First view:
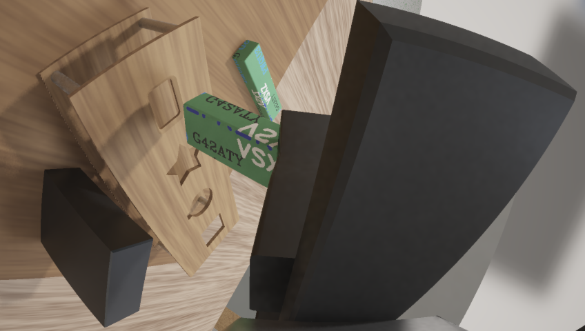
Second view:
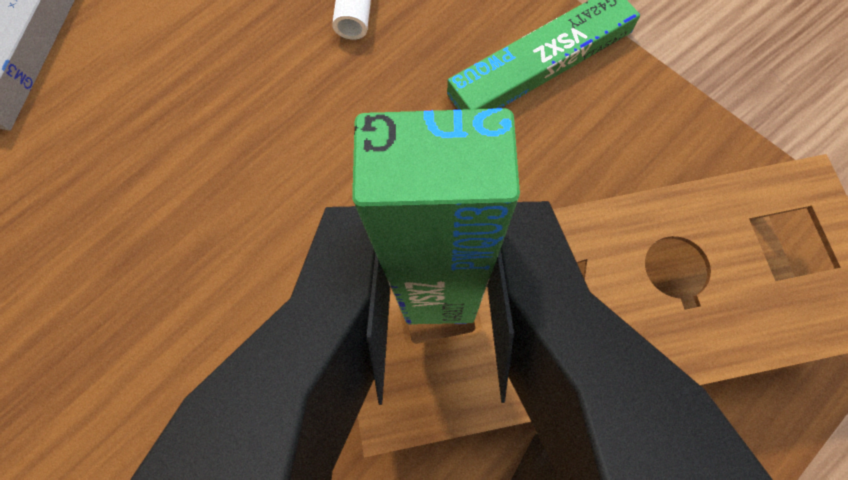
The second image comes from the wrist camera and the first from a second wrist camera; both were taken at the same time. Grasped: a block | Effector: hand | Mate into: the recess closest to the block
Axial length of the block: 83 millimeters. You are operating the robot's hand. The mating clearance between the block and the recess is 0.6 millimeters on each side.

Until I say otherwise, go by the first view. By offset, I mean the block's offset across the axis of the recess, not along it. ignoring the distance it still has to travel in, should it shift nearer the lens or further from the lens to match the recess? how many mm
nearer the lens, 0.7 mm
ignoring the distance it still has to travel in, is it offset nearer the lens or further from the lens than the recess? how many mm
further from the lens, 0.7 mm
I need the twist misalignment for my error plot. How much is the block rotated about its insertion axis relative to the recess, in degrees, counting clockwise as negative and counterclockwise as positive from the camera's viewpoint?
-11°
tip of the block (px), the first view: (195, 118)
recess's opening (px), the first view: (166, 105)
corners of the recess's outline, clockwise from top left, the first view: (148, 95), (172, 78), (182, 114), (161, 131)
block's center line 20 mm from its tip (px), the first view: (236, 138)
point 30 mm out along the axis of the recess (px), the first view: (221, 133)
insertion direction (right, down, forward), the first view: [-0.85, -0.42, 0.31]
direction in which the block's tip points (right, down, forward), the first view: [-0.85, -0.42, 0.31]
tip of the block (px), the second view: (439, 302)
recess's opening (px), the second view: (440, 316)
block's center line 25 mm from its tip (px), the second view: (438, 279)
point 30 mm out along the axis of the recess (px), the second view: (439, 295)
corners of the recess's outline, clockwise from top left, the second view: (403, 302), (467, 288), (477, 330), (411, 344)
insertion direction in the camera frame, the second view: [0.03, 0.30, 0.95]
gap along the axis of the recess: 16.1 mm
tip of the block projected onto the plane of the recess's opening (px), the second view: (439, 312)
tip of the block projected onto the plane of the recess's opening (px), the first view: (168, 104)
